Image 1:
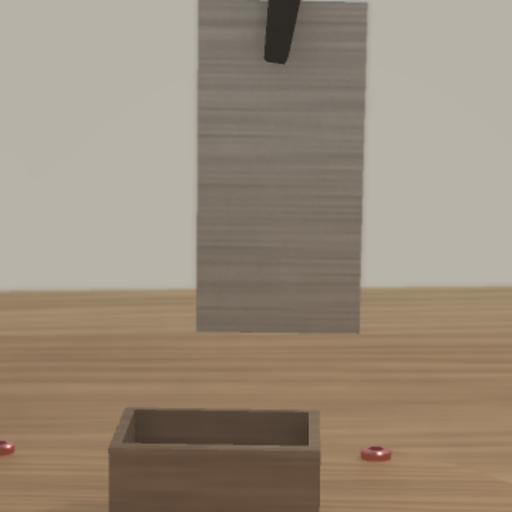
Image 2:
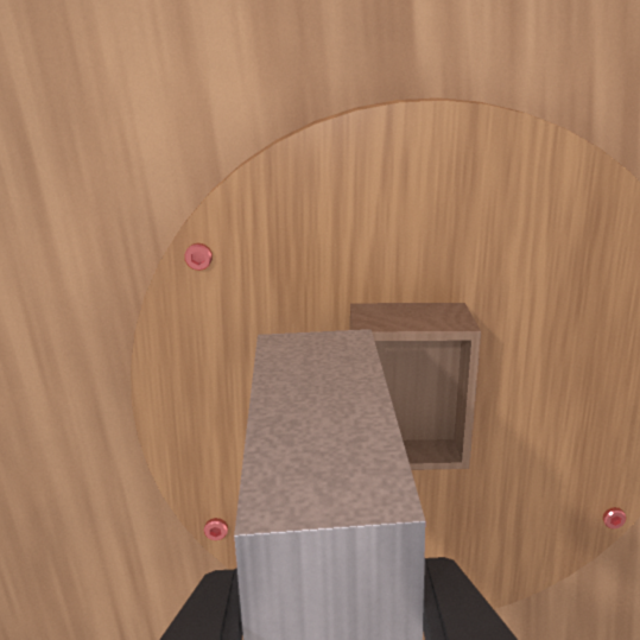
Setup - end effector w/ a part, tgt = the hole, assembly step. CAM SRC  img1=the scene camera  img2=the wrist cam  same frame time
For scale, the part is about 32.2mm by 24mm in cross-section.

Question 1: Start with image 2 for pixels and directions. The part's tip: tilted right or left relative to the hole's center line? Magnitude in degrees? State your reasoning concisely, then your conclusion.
Tip at (317, 399)
50 mm back along its center line: (328, 554)
If it were straight, that would be at (317, 556)
The difference has a component of 11.6 px right
At about 6.57 px/mm, that's 11.6 / 6.57 = 1.8 mm
Its rear end leans asin(1.8 / 50) = 2° that way, so its tip points left
Answer: Left, 2°
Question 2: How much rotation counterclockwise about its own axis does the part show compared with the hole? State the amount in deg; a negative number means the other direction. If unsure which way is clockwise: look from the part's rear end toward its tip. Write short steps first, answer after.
Across its tip, its midline runs from (262, 402) to (371, 396)
Matched to the hole, that would run from (262, 401) to (371, 397)
So it's rolled about 2° counterclockwise
Answer: 2
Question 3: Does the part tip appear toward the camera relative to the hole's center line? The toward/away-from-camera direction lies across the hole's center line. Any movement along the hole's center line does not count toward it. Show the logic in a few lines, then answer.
Image 2: tip at (317, 399), hole at (414, 404)
Image 1: tip at (277, 319), hole at (218, 427)
Let g be the gap along the axis, d the offset away from image 2's camera, and s the offset to the right in image 2
s ≈ -22.4 mm
In image 2 it looks -6.5 mm out along the axis: 0.5 g + 0.86 d + 0.11 s = -6.5
In image 1 it looks 21.9 mm out along the axis: 0.97 g - 0.03 d - 0.24 s = 21.9
Solving: g = 16.6 mm, d = -14.3 mm
Answer: Yes
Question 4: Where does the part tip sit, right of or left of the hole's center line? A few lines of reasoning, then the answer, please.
Tip at (317, 399), hole at (414, 404)
Gap along the axis ≈ 16.6 mm
Pushed straight in, it lands at (317, 366)
Its miss has a component of 90.8 px left
Scale that way ≈ 4.06 px/mm
Offset = 90.8 / 4.06 = 22.4 mm
Answer: Left
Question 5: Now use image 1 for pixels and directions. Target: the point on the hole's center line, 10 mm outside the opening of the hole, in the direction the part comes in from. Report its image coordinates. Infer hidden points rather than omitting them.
(218, 376)
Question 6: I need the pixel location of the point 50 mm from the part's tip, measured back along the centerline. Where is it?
(280, 71)
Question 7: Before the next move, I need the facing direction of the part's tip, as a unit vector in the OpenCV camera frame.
[-0.02, 0.97, 0.24]
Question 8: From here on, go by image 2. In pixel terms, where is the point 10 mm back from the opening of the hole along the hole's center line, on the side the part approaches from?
(420, 424)
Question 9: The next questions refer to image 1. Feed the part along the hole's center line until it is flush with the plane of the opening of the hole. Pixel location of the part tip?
(276, 399)
